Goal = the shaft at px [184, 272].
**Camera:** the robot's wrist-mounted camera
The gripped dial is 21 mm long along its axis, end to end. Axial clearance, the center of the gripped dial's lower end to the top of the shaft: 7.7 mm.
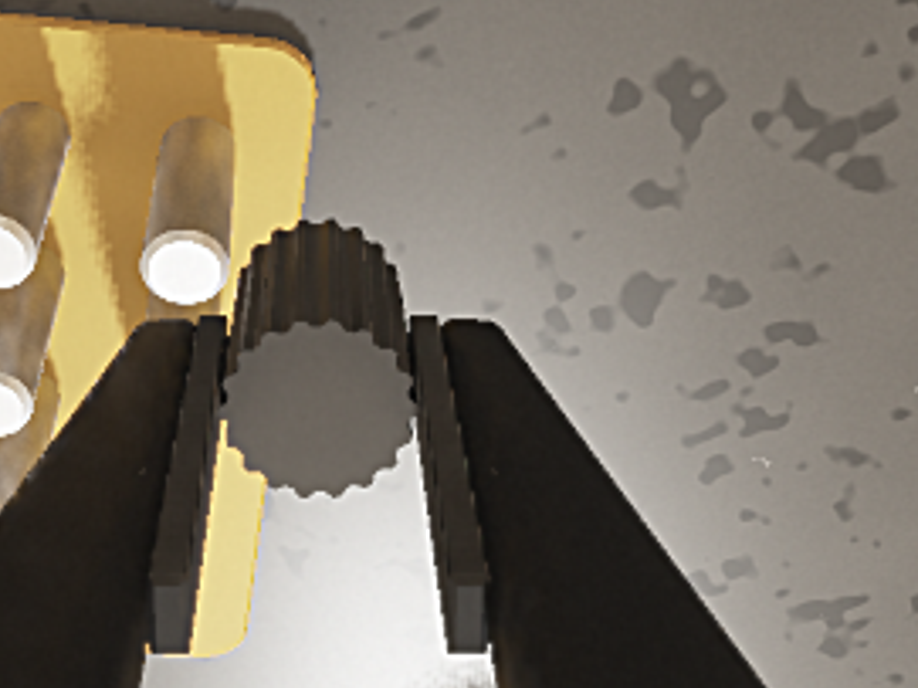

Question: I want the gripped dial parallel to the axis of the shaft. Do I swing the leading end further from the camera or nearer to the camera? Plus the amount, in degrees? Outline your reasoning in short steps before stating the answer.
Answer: If it were straight, the gripped dial would be seen about 36° from end-on
It's seen about 25° from end-on
Its back end leans 36 - 25 = 11° nearer to the camera, so its leading end points further from the camera
Final answer: Nearer, 11°

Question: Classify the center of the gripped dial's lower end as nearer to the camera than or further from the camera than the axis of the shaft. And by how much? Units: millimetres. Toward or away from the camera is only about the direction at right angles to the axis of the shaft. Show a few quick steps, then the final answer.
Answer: Leading end at (318, 295), shaft at (184, 272)
Gap along the axis ≈ 7.7 mm
Pushed straight on, it lands at (316, 248)
Its miss has a component of 27.4 px nearer to the camera
Scale that way ≈ 8.48 px/mm
Offset = 27.4 / 8.48 = 3.2 mm
Final answer: Nearer, 3.2 mm

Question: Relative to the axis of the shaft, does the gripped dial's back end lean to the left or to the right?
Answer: Left
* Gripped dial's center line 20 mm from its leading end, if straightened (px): (325, 447)
